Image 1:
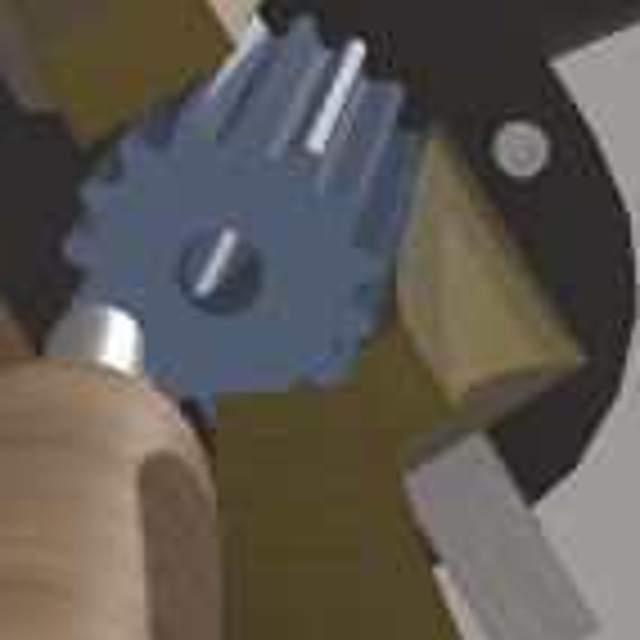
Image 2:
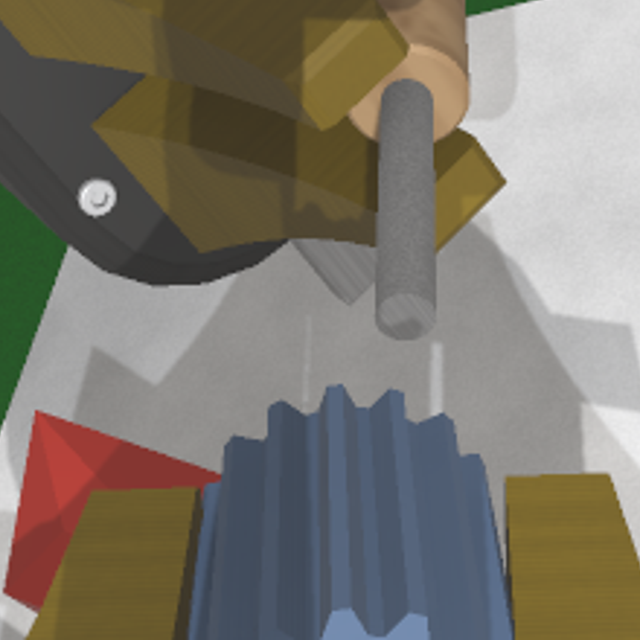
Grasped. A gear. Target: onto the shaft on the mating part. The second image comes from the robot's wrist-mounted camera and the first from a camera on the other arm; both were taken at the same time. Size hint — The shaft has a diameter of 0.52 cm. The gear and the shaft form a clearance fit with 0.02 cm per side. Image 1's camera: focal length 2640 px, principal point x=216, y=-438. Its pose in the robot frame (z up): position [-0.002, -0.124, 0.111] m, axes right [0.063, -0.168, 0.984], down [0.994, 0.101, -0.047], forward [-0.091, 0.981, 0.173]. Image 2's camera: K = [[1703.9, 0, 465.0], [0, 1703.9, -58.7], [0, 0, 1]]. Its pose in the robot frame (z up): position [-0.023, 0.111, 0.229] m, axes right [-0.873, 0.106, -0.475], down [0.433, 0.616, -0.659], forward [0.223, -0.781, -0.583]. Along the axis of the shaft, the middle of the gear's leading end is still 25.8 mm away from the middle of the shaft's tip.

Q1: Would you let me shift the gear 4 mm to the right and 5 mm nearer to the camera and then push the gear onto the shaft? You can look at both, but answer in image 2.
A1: No. That move goes the wrong way. Tilt the gear's tail end 3° to the left and 15° further from the camera, pivoting on its leading end. Shift the gear 4 mm to the right and 5 mm further from the camera. Then guide it straight on.
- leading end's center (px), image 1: x=220, y=273
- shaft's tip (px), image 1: x=95, y=355
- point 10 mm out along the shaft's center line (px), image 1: x=102, y=318
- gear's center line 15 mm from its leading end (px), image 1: x=258, y=192
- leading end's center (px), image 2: x=347, y=515
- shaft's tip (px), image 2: x=405, y=317
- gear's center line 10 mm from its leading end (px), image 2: x=351, y=606
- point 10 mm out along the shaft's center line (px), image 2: x=405, y=405
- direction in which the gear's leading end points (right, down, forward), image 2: [-0.09, -0.26, 0.96]
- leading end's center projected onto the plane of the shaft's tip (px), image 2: x=358, y=267
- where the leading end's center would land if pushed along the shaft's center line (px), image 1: x=223, y=359
